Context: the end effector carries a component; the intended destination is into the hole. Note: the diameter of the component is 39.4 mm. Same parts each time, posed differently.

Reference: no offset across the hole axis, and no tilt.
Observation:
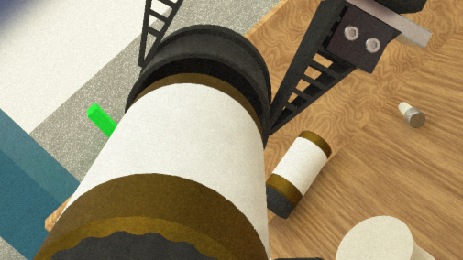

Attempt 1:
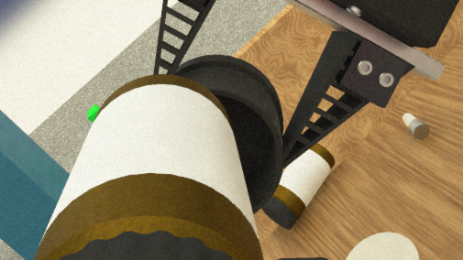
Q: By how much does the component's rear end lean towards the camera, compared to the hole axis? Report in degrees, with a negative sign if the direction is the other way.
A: 2.1
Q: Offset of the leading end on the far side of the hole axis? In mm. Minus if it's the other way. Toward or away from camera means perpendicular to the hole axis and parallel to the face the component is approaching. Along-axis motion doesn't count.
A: -7
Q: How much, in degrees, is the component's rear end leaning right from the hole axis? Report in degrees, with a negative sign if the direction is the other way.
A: 6.9
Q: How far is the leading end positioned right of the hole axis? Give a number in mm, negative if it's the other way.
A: -15
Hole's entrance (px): (210, 159)
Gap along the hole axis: 10 mm

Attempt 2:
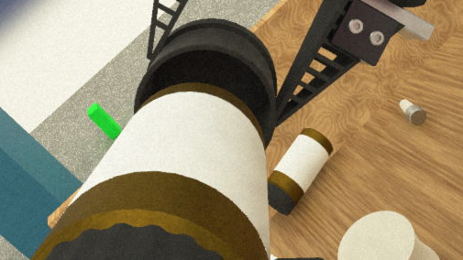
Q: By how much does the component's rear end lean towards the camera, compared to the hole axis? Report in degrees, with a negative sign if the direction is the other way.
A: 2.6
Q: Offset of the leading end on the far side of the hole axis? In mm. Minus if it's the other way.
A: 5
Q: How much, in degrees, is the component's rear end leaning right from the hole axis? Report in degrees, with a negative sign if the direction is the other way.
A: -1.3
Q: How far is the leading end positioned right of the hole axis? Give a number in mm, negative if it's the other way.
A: 0
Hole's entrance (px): (204, 114)
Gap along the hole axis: 16 mm
